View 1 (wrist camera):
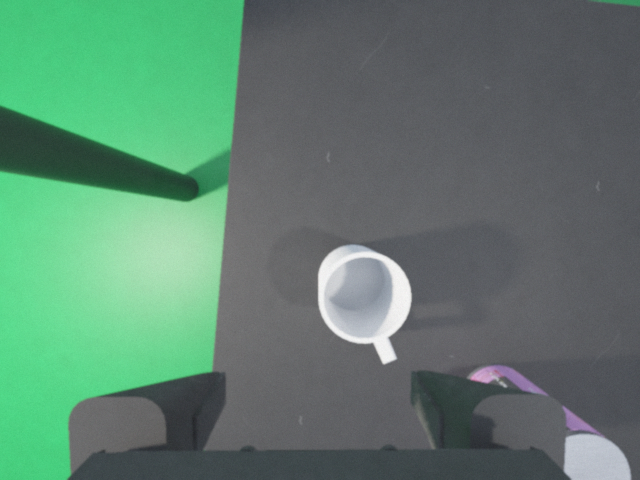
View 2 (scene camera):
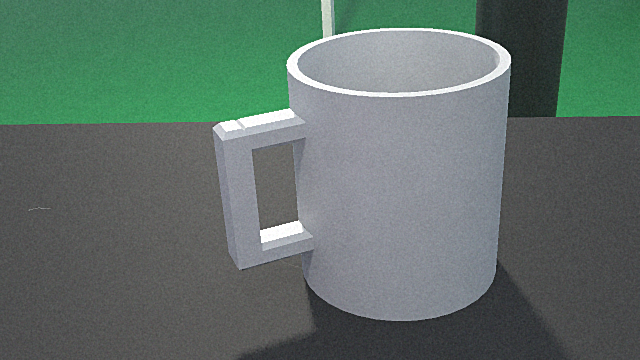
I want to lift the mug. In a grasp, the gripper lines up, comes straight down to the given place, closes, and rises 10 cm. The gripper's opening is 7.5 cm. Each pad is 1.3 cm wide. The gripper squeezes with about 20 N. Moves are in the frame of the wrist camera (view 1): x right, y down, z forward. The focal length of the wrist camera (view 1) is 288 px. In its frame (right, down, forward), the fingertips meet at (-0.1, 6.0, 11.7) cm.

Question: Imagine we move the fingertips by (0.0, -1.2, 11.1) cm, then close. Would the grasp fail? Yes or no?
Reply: Yes
